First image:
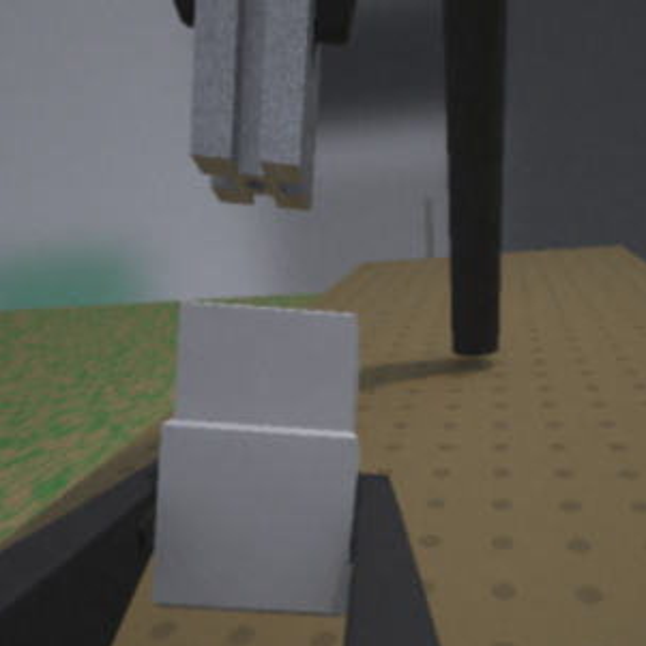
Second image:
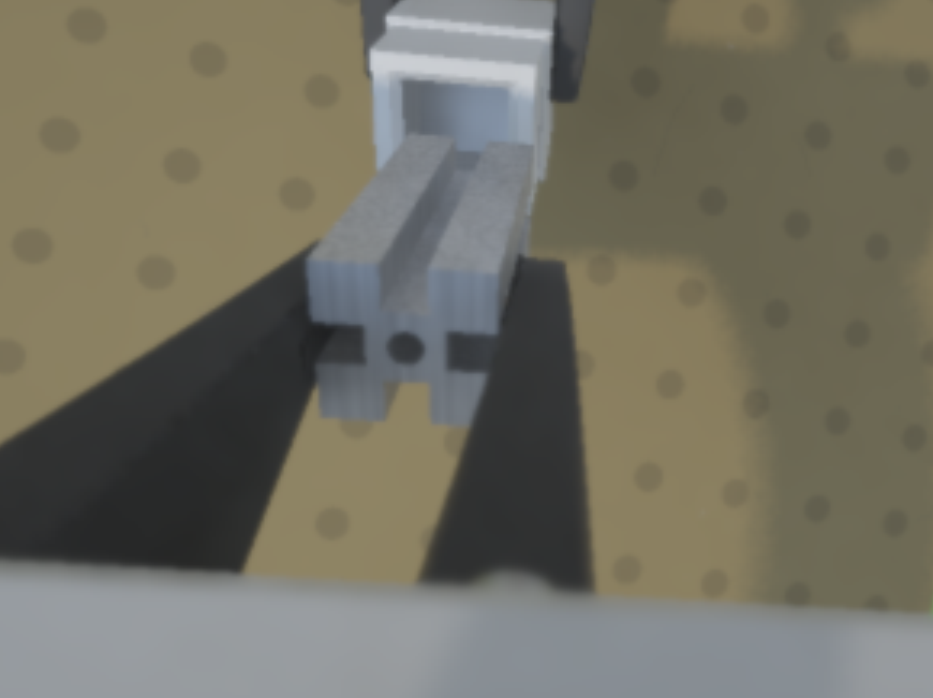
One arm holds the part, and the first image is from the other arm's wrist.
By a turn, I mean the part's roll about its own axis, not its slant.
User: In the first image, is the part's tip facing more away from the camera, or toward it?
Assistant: toward
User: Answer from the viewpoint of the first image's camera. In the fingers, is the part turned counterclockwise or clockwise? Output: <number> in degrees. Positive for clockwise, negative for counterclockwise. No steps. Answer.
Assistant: 0
